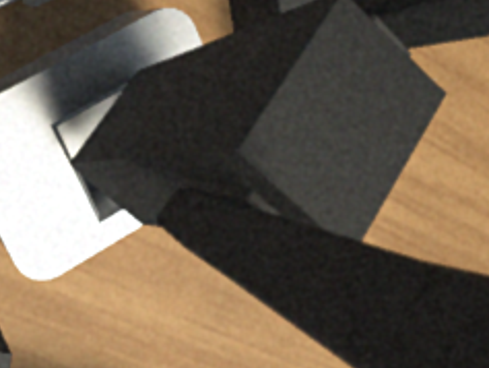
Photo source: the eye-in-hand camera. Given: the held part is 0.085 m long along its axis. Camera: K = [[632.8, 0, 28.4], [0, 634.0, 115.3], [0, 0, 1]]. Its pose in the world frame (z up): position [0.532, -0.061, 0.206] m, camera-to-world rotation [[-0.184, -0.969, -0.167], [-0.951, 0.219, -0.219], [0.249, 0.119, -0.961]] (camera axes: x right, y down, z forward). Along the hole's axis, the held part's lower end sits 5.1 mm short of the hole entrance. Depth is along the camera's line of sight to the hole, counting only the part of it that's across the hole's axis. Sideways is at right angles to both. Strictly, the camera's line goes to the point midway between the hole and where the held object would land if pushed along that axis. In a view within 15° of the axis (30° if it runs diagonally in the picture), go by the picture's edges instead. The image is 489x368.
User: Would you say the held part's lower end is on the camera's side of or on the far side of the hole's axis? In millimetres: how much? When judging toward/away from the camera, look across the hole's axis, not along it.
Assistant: 0.8 mm to the camera's side
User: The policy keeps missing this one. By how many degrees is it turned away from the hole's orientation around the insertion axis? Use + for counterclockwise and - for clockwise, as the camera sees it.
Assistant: 22°
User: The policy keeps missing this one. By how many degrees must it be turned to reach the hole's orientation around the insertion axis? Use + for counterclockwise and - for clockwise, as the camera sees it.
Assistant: -22°
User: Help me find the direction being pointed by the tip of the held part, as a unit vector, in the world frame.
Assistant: [-0.21, 0.06, -0.98]
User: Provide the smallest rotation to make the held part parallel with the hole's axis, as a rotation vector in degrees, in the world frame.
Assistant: [-4, -12, 0]
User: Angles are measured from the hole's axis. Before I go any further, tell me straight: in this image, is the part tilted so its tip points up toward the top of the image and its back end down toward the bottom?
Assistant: No
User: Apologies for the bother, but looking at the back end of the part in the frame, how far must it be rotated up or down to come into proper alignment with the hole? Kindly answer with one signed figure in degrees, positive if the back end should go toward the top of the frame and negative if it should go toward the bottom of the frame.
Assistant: -12°
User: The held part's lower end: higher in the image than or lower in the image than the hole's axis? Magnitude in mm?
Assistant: 1.0 mm lower
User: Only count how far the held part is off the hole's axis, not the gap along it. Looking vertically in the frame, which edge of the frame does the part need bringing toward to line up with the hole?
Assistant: The top edge
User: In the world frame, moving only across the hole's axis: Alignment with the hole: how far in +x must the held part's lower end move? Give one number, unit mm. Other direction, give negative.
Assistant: 0.4
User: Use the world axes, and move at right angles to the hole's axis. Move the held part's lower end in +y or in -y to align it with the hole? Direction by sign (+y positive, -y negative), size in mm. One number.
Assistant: -1.2
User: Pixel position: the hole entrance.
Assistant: [134, 141]
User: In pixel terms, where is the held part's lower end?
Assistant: [138, 146]
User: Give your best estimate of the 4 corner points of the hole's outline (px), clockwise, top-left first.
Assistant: [58, 127], [167, 67], [205, 155], [101, 216]
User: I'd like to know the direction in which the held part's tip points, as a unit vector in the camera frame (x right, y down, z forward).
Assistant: [-0.26, 0.10, 0.96]
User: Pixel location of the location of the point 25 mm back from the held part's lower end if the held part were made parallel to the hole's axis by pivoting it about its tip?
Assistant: [177, 162]
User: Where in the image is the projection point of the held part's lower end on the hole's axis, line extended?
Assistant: [141, 144]
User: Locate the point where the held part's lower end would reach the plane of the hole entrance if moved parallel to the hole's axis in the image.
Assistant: [131, 143]
